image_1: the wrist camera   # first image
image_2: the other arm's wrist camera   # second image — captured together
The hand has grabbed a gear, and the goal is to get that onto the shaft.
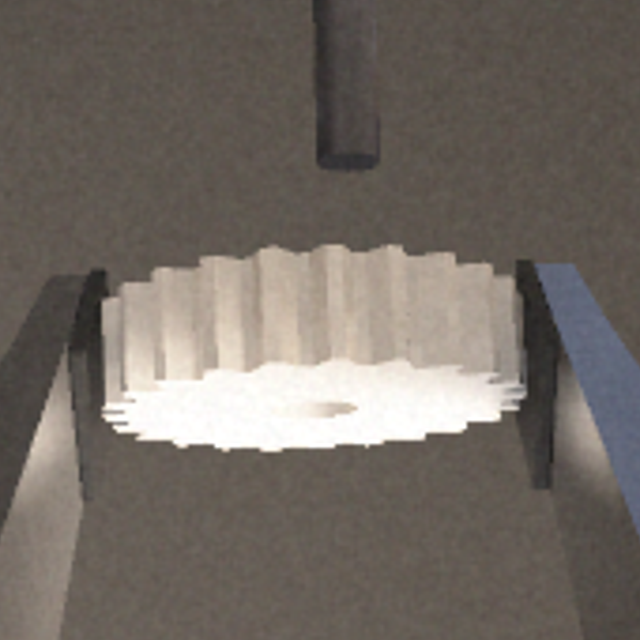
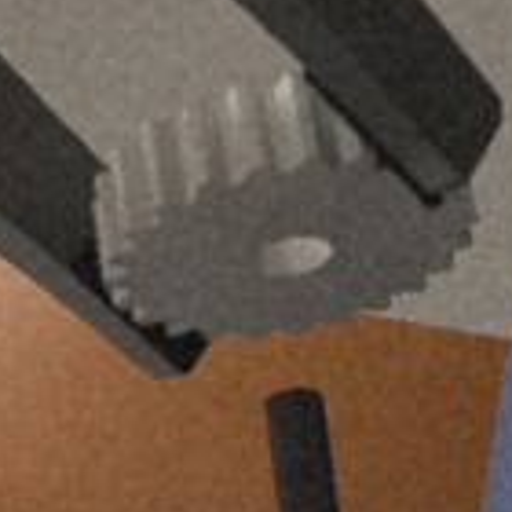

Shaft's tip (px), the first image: (348, 162)
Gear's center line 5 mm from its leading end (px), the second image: (284, 216)
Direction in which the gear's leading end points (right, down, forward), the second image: [0.18, 0.96, -0.22]
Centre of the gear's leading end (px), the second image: (292, 256)
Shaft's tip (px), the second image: (293, 400)
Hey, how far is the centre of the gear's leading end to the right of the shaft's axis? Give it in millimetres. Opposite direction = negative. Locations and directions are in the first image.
-4.1
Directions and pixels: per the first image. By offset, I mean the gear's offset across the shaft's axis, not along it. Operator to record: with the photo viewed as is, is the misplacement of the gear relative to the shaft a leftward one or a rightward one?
Leftward
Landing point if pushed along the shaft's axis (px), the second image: (310, 383)
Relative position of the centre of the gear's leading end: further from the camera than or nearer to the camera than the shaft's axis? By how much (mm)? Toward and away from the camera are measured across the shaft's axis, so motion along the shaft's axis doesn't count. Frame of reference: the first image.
Nearer, 1.1 mm
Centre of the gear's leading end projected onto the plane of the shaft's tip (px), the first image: (306, 160)
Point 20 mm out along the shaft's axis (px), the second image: (270, 233)
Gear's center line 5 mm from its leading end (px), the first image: (312, 359)
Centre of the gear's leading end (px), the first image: (309, 308)
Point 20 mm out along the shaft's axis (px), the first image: (354, 363)
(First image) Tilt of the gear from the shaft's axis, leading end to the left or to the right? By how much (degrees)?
Left, 1.4°
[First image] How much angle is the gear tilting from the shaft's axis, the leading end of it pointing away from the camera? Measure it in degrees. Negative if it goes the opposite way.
2.6
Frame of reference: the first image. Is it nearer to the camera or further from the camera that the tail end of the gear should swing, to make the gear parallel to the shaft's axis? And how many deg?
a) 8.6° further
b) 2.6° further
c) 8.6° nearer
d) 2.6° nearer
b
